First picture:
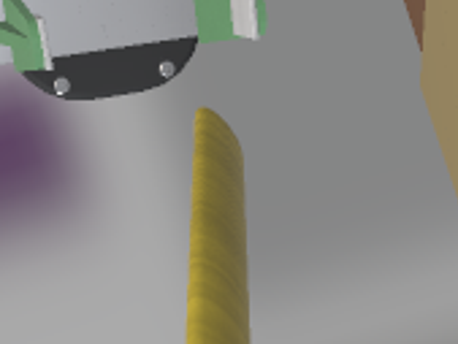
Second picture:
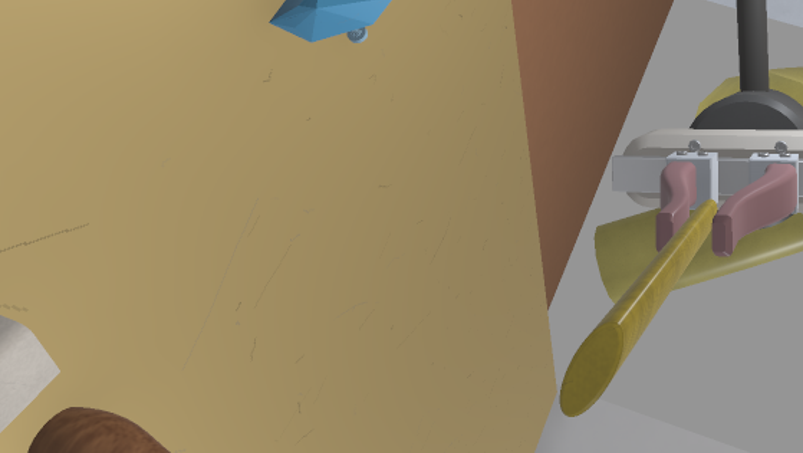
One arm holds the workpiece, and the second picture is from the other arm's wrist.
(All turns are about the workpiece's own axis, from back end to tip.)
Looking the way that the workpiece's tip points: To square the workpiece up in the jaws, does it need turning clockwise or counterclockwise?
clockwise

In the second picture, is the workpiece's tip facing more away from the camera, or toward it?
toward
